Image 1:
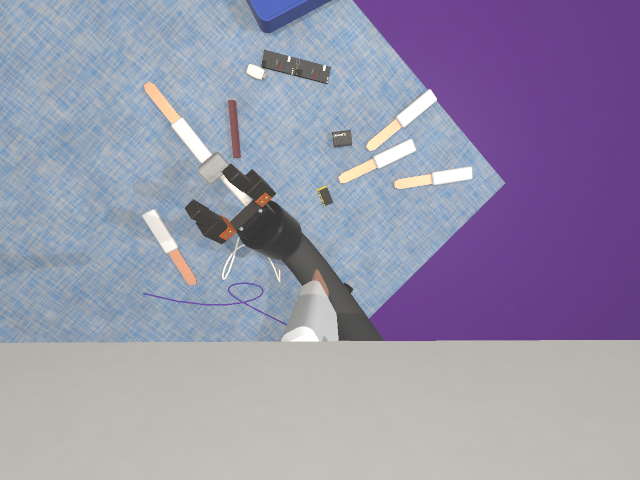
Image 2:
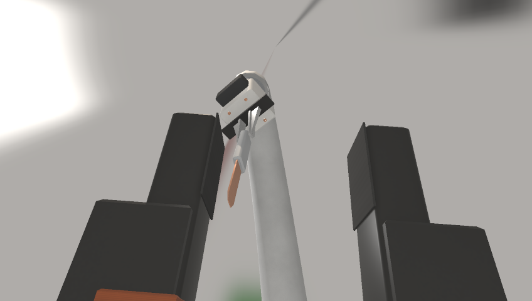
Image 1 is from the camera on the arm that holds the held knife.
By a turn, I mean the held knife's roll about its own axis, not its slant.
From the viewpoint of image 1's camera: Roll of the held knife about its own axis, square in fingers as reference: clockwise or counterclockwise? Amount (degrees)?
28° counterclockwise
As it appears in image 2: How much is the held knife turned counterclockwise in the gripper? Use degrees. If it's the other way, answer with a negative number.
-28
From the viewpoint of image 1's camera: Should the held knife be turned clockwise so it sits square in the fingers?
Yes
